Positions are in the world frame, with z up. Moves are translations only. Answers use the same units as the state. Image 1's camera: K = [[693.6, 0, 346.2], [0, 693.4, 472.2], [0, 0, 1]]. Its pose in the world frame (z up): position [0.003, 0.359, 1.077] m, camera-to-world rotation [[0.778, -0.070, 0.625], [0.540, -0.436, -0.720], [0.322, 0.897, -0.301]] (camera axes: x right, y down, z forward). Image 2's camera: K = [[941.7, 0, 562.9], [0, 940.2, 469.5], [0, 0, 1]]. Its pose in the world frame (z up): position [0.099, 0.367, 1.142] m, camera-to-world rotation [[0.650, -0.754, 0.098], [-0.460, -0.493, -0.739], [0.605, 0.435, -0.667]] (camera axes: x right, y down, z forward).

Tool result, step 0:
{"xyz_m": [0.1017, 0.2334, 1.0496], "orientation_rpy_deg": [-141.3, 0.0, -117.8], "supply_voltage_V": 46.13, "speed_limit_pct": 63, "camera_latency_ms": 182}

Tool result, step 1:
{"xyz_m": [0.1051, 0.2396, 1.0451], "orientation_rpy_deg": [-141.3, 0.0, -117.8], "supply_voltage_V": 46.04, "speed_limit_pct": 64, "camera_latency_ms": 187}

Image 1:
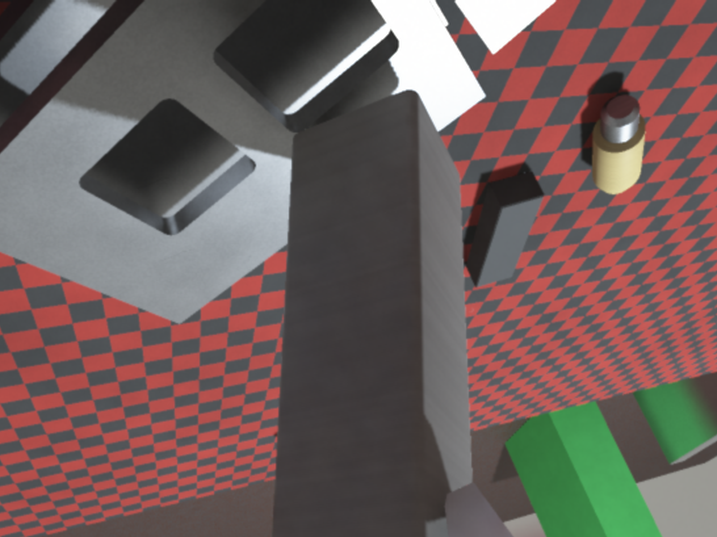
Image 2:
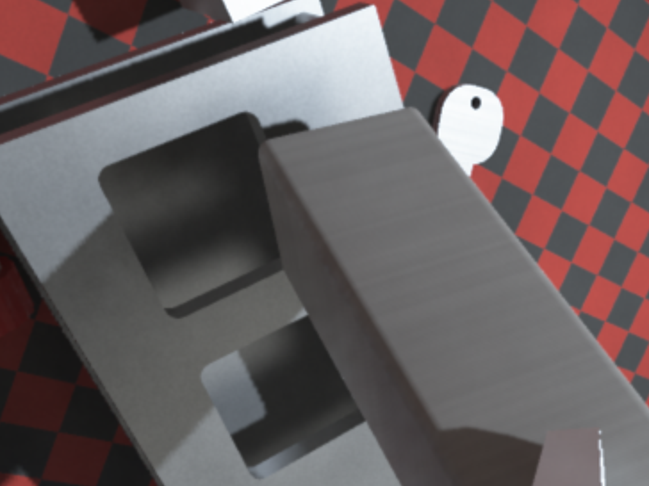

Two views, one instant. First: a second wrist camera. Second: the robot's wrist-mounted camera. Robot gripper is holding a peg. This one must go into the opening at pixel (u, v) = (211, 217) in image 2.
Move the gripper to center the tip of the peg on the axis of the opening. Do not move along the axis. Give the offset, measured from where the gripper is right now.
[-0.0241, 0.0113, 0.0000]
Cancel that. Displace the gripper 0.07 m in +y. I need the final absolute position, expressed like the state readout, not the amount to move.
[0.1051, 0.3096, 1.0451]
